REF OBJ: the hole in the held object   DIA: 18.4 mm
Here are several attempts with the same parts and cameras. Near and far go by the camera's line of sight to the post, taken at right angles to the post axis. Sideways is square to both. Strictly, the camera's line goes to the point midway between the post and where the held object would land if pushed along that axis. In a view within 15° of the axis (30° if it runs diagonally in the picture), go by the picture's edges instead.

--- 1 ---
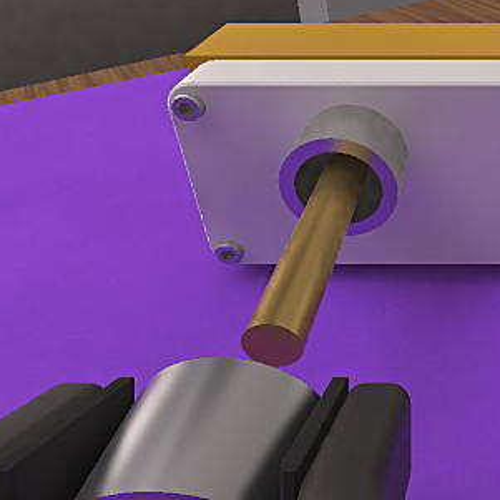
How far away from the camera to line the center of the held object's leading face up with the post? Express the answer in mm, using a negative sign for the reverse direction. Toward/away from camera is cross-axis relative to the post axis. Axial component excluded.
0.0

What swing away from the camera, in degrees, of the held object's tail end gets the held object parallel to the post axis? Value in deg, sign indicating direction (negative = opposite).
0

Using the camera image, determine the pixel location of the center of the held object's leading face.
[240, 421]

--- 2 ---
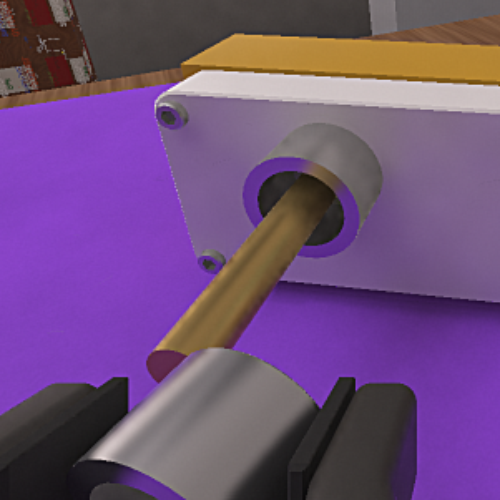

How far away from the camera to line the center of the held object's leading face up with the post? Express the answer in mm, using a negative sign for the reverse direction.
8.5

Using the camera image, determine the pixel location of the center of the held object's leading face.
[257, 422]

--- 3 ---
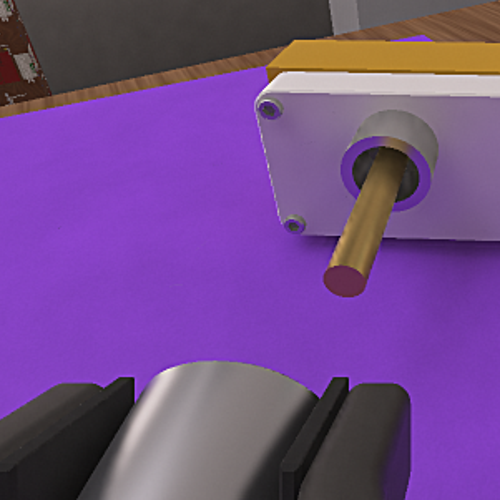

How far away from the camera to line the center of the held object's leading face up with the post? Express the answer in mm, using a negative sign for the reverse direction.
15.9

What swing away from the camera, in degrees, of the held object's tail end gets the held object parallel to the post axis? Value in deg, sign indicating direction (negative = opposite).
-1

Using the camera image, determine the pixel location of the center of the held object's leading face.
[240, 421]

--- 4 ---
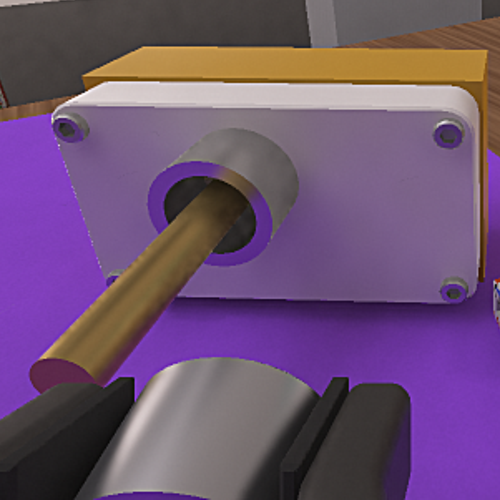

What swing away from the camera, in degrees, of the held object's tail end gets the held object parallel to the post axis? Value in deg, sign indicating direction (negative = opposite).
-2

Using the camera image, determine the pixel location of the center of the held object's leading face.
[240, 421]

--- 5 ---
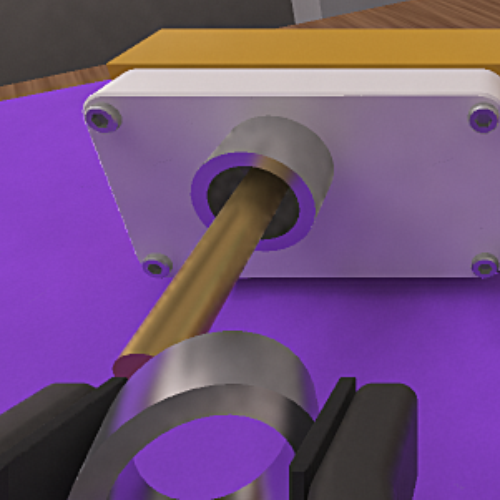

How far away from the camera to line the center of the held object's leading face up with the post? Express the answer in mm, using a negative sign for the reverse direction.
6.8

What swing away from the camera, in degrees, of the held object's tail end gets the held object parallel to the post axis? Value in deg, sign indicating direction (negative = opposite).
34

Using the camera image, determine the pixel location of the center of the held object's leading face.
[215, 427]
